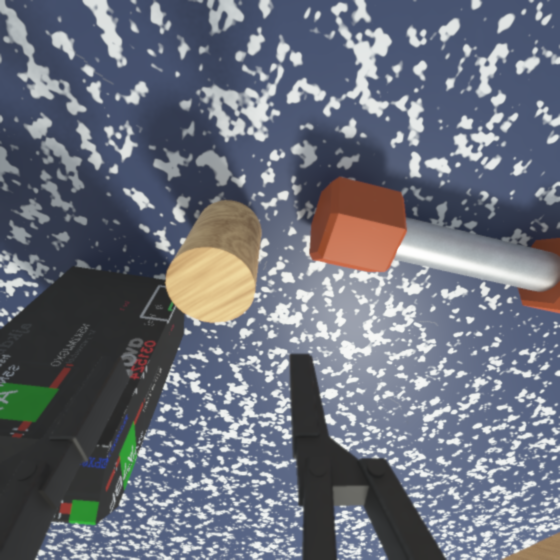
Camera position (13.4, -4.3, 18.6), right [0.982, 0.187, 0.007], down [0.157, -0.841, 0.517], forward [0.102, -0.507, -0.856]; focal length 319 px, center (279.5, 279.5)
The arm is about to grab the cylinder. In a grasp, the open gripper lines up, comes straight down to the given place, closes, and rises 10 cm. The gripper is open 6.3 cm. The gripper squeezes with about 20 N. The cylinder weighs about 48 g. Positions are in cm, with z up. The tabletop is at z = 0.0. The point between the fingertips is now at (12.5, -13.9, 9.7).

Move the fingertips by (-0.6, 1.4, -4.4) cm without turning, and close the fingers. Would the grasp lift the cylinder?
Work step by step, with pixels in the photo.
Open fingertips: (148, 276) and (280, 274)
Their height above the table: 5.4 cm
Way in: clear.
The fingers overlap it by 1.1 cm from their tips.
Width at the pads: 3.9 cm
Once gripped, the pads press on it head-on.
Weight: about 48 g
Center of mass: (221, 255), 0.0 cm horizontally from the middle of where it's gripped
The pads can hold that.
Answer: Yes

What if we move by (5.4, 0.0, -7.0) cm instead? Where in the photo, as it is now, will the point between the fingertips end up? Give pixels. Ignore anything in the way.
(320, 289)

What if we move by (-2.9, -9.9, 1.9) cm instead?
(126, 531)

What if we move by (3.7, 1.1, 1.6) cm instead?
(311, 391)

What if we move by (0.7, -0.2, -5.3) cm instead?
(239, 296)

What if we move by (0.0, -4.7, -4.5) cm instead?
(216, 364)

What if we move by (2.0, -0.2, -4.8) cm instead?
(262, 305)

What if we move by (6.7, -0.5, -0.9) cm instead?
(363, 378)
